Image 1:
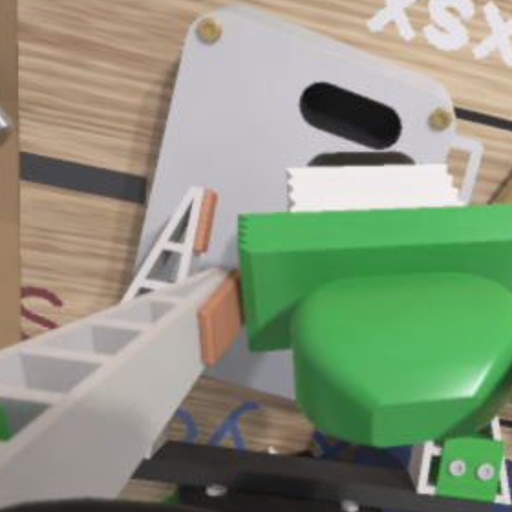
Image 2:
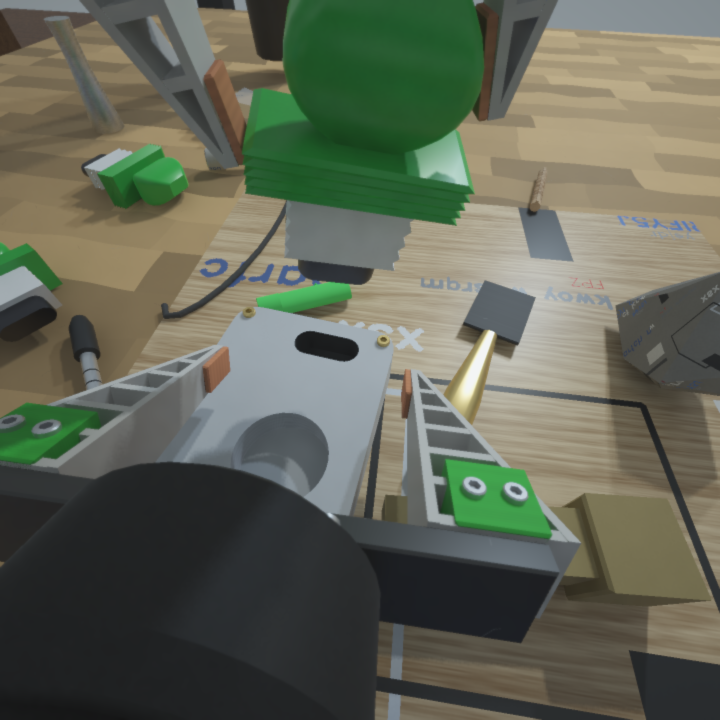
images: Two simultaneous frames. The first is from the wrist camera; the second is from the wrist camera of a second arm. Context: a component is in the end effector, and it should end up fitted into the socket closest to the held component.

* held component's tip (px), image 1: (361,170)
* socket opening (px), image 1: (351,116)
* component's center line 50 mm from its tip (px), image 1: (395,301)
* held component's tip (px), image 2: (335,272)
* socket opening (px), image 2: (326,345)
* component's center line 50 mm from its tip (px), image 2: (367,128)
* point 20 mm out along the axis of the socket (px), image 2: (323,314)
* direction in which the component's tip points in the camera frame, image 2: [-0.21, 0.45, 0.87]
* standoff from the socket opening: 42.7 mm
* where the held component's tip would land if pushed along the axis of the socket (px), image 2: (338,348)
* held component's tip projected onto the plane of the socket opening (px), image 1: (370,124)
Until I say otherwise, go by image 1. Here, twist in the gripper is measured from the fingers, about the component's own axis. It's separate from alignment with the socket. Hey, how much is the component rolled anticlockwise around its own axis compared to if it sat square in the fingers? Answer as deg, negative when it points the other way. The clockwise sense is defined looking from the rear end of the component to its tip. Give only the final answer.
-1.9
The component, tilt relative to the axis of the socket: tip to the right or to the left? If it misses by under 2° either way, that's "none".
left
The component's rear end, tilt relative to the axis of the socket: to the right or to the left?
right
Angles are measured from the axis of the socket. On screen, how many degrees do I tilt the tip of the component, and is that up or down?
11.2°, down
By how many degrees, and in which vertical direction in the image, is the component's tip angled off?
11.2° up
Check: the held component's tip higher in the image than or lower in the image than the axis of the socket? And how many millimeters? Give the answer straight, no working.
lower, 2.3 mm
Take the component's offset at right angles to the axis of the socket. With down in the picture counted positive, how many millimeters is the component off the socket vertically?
2.3 mm
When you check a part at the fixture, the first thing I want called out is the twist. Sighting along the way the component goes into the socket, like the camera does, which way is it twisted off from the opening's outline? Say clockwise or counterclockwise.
counterclockwise
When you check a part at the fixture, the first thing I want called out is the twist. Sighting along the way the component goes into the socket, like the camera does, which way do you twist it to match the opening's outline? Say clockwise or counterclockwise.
clockwise
